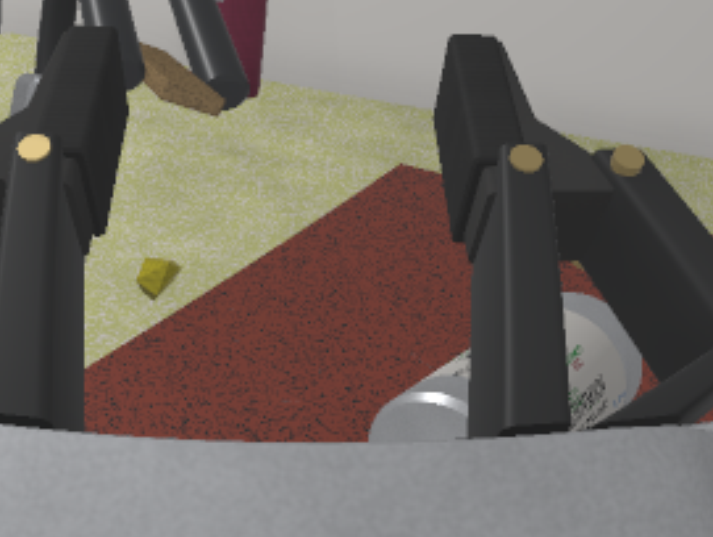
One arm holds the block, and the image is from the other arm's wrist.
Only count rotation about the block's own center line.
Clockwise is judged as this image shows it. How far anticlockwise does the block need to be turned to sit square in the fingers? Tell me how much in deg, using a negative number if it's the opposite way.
7
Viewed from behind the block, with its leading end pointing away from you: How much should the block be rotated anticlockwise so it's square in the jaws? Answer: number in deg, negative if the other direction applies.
-7
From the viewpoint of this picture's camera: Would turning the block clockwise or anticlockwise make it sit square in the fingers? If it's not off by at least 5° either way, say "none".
anticlockwise
